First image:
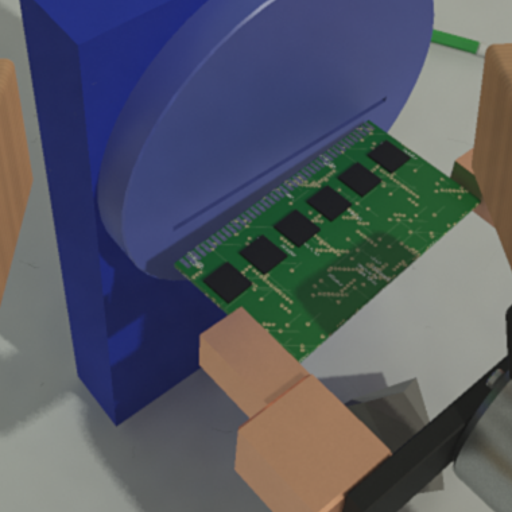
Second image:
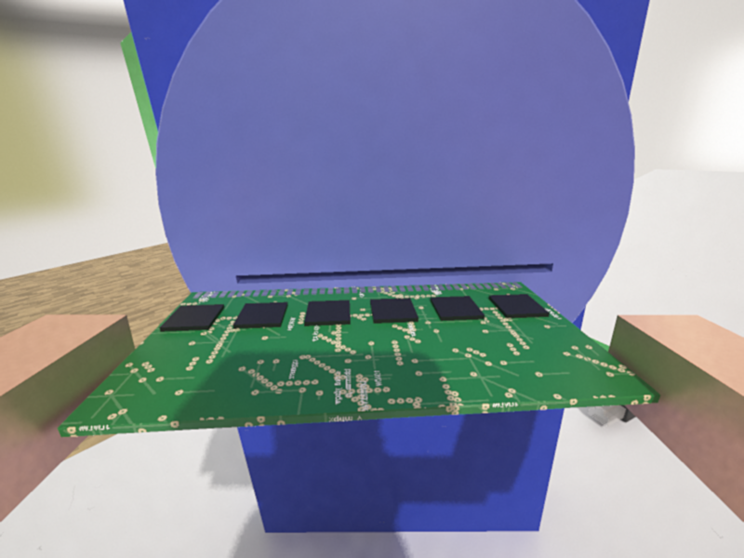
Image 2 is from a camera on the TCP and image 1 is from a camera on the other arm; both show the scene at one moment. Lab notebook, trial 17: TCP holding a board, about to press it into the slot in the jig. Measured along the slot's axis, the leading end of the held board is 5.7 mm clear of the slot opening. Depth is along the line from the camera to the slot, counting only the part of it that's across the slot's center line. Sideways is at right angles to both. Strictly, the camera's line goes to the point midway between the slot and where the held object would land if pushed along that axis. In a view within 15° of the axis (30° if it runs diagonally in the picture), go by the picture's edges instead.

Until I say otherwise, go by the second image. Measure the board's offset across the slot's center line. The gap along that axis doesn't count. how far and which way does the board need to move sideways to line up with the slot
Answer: 7.7 mm right
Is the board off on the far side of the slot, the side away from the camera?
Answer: Yes
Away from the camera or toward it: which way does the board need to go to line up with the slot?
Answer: toward
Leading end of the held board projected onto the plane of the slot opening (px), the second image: (362, 280)
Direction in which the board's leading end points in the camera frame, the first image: [-0.71, -0.55, 0.44]
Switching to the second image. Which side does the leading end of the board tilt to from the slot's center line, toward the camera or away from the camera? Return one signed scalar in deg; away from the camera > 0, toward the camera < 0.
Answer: 2
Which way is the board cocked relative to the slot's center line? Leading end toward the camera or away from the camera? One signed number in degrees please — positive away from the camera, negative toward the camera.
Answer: 2
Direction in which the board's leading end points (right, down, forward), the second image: [-0.08, -0.37, 0.93]
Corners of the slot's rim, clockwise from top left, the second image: (239, 275), (548, 263), (547, 272), (241, 283)
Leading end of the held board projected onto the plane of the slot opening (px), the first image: (265, 175)
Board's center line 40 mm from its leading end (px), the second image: (374, 393)
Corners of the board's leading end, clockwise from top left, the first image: (179, 259), (364, 122), (363, 125), (178, 262)
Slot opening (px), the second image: (391, 273)
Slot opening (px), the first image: (286, 160)
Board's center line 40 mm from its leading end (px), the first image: (380, 269)
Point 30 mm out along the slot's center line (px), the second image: (395, 333)
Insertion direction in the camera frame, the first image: [-0.63, -0.62, 0.47]
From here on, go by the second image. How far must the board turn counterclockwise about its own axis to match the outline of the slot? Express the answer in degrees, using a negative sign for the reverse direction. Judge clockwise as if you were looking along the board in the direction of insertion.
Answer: 3
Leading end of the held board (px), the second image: (361, 289)
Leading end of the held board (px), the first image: (278, 187)
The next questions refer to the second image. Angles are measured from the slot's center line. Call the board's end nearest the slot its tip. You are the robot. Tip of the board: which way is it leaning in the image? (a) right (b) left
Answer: b
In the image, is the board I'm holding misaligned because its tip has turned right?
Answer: No
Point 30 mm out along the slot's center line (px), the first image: (353, 224)
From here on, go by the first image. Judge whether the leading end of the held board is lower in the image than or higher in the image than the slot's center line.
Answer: Lower
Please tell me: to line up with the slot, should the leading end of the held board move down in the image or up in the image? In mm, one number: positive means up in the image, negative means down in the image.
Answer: 7.6
